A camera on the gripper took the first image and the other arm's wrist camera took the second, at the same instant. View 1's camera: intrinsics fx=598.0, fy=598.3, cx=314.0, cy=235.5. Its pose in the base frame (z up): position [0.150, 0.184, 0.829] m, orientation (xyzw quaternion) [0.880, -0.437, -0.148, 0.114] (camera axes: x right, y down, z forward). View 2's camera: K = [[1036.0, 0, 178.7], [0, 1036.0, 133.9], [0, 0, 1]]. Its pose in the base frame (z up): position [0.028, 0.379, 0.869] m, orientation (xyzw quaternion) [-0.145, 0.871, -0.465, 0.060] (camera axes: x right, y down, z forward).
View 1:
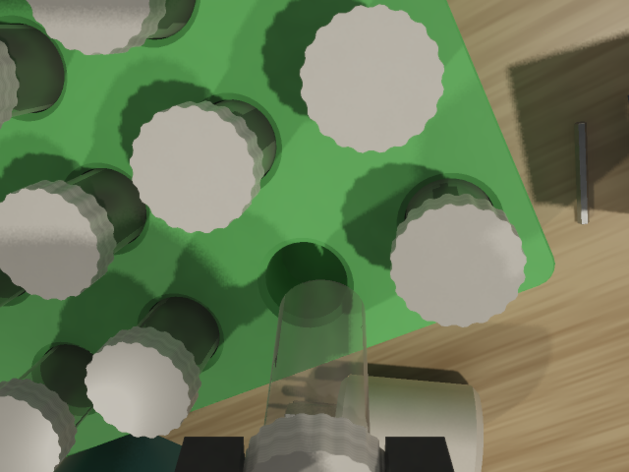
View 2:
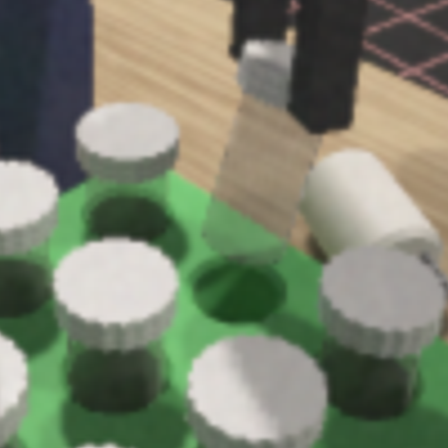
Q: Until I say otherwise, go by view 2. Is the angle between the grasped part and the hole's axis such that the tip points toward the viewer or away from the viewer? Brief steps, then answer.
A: If it were straight, the grasped part would be seen about 50° from end-on
It's seen about 63° from end-on
Its rear end leans 63 - 50 = 13° away from the viewer, so its tip points toward the viewer
=> Toward
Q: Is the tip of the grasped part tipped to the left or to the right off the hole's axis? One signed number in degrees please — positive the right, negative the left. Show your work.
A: Tip at (241, 244)
30 mm back along its center line: (271, 150)
If it were straight, that would be at (248, 158)
The difference has a component of 22.2 px to the right
At about 3.74 px/mm, that's 22.2 / 3.74 = 5.9 mm
Its rear end leans asin(5.9 / 30) = 11° that way, so its tip points to the left
=> -11
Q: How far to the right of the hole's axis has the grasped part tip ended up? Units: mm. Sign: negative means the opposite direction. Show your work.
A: Tip at (241, 244), hole at (236, 288)
Gap along the axis ≈ 9.8 mm
Pushed straight in, it lands at (239, 270)
Its miss has a component of 1.7 px to the right
Scale that way ≈ 3.53 px/mm
Offset = 1.7 / 3.53 = 0.5 mm
=> 0.5
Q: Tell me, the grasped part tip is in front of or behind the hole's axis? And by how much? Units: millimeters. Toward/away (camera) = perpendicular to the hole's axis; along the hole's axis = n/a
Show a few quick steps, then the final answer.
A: View 2: tip at (241, 244), hole at (236, 288)
View 1: tip at (322, 310), hole at (304, 283)
Let g be the gap along the axis, d the offset away from view 2's camera, and s the offset to the right in view 2
s ≈ 0.5 mm
In view 2 it looks 12.3 mm out along the axis: 0.74 g + 0.67 d = 12.3
In view 1 it looks 7.5 mm across the axis (right is positive): 1.0 d - 0.03 s = 7.5
Solving: g = 9.8 mm, d = 7.5 mm
=> Behind, 7.5 mm
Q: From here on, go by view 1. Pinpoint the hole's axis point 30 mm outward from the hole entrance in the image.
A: (283, 332)
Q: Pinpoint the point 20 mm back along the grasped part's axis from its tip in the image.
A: (319, 364)
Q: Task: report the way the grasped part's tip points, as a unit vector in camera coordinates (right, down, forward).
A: [0.04, -0.57, 0.82]
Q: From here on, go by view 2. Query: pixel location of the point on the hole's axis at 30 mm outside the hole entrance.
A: (243, 204)
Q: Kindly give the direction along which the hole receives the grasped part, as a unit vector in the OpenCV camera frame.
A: [-0.03, 0.83, 0.56]
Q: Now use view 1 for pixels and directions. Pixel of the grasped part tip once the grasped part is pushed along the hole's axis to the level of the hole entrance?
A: (327, 296)
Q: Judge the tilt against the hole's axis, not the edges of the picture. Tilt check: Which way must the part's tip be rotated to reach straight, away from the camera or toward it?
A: The tip must be rotated 13° away from the camera.
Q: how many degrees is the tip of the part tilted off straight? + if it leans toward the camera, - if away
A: +13°
